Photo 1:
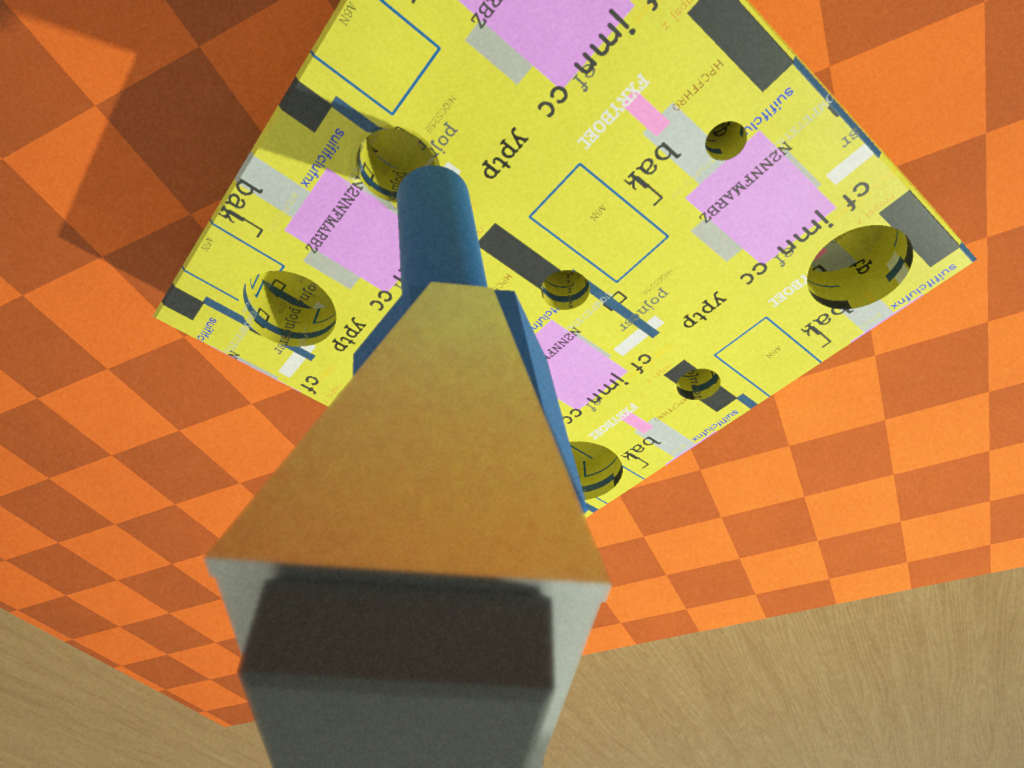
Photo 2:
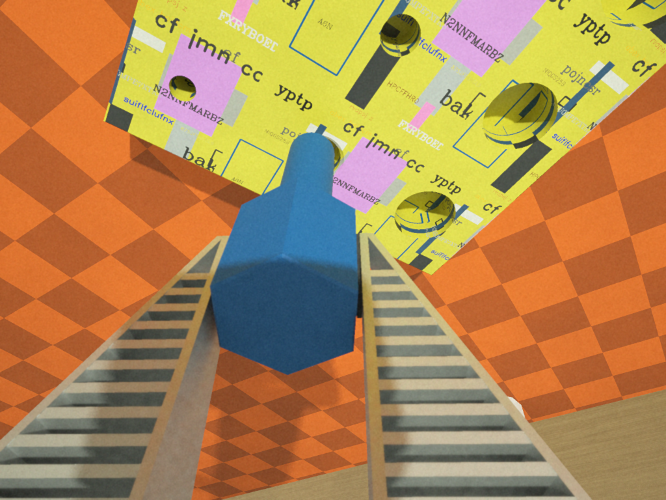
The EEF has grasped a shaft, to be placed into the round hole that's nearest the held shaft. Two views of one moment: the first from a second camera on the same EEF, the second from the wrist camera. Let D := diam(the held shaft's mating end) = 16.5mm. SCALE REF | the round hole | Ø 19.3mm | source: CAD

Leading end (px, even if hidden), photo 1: (432, 194)
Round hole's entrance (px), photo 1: (395, 169)
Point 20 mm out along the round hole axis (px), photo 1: (383, 211)
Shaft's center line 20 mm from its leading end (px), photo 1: (438, 241)
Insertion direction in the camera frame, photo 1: [0.01, -0.68, 0.73]
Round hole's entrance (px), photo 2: (316, 159)
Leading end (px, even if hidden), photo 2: (312, 152)
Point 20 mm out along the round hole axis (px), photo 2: (314, 188)
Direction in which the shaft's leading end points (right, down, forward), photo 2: [0.02, -0.56, 0.83]
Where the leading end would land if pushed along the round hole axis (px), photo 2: (313, 136)
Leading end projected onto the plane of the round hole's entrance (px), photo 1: (437, 171)

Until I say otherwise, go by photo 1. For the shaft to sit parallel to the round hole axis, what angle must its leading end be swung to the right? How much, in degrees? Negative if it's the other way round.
9

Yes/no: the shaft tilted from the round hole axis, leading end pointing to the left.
Yes
